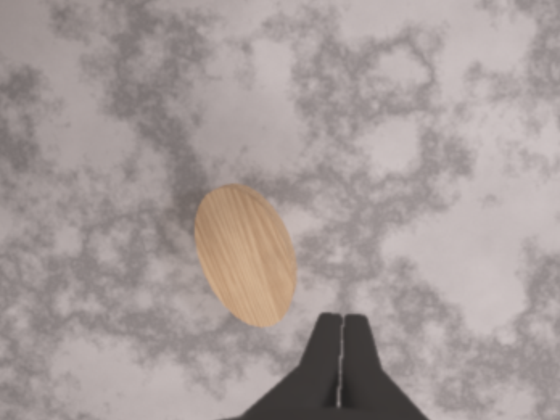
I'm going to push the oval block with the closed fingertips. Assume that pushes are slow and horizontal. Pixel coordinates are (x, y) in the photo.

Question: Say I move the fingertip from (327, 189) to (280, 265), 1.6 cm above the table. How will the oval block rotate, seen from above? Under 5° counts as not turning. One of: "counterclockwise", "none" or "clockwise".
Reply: clockwise
